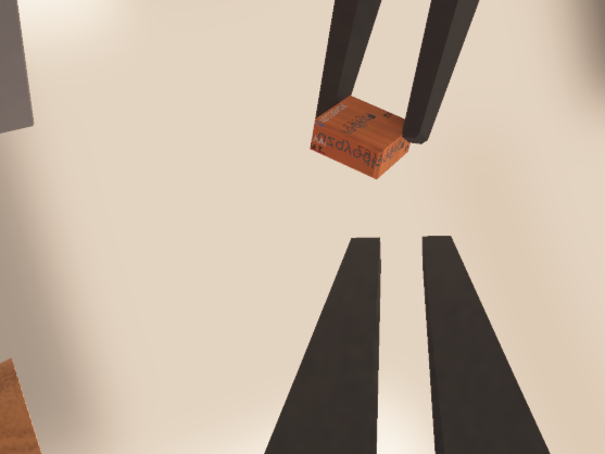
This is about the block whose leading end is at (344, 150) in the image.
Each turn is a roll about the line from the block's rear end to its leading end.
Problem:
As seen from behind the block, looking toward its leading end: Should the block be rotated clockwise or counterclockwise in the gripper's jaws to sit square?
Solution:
Clockwise

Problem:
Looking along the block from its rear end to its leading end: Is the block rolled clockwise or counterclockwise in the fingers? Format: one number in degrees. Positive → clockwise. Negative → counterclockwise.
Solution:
-17

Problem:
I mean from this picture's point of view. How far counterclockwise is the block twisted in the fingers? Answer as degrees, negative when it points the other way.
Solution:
-17

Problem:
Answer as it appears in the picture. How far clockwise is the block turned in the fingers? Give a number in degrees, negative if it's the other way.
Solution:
17

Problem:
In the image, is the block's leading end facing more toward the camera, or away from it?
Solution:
Toward
